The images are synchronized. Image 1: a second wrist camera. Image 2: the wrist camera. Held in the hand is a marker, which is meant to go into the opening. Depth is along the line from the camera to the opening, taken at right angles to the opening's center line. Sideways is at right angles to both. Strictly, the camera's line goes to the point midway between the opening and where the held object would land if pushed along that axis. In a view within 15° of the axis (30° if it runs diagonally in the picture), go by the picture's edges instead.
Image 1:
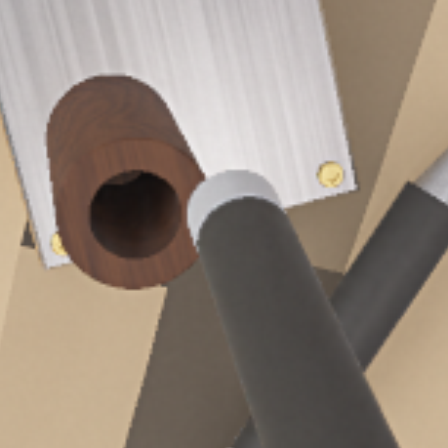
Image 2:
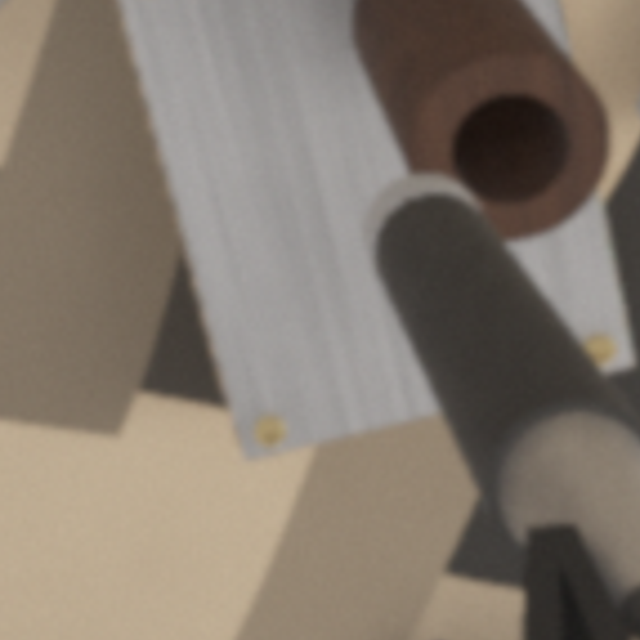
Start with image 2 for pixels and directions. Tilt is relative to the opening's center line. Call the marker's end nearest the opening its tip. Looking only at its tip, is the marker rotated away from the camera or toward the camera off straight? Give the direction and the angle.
Away from the camera, 9°
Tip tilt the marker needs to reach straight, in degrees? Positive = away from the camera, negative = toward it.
-9°
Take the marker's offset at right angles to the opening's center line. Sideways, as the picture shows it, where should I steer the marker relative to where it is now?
Further right
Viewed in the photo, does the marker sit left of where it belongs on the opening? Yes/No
Yes
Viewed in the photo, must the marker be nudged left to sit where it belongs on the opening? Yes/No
No
